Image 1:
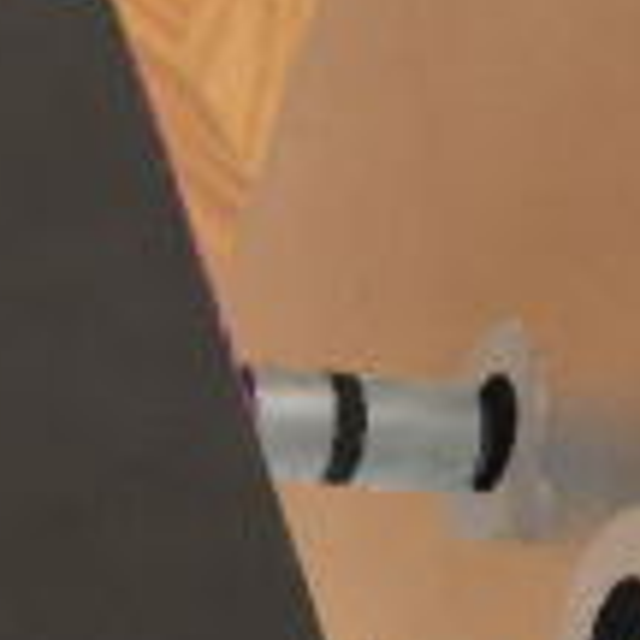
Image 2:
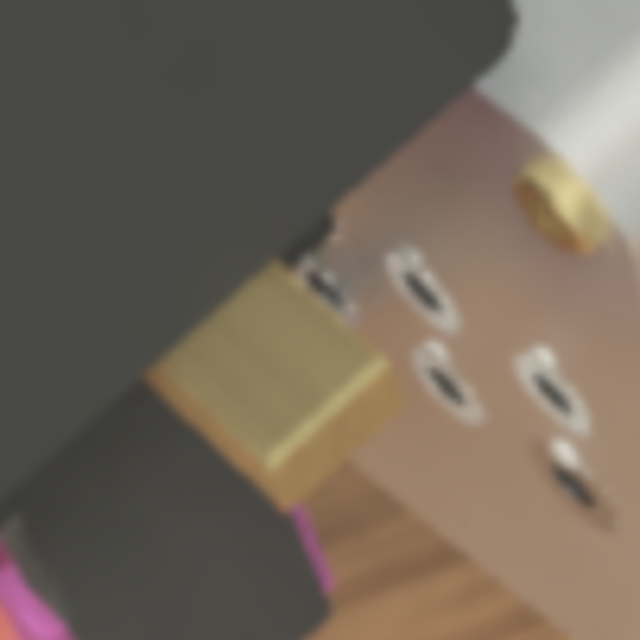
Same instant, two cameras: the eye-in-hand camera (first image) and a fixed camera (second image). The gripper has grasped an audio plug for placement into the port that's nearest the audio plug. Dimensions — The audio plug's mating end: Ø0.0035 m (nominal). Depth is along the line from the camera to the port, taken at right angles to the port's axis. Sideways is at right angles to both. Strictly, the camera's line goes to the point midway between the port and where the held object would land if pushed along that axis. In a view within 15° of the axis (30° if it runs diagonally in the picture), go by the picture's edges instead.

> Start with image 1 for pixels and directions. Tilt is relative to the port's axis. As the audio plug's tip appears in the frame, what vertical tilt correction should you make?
Tip tilted down
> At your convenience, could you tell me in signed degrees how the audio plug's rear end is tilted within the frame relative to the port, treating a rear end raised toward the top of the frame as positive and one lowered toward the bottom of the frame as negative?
-5°
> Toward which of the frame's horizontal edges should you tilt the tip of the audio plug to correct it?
Toward the bottom edge
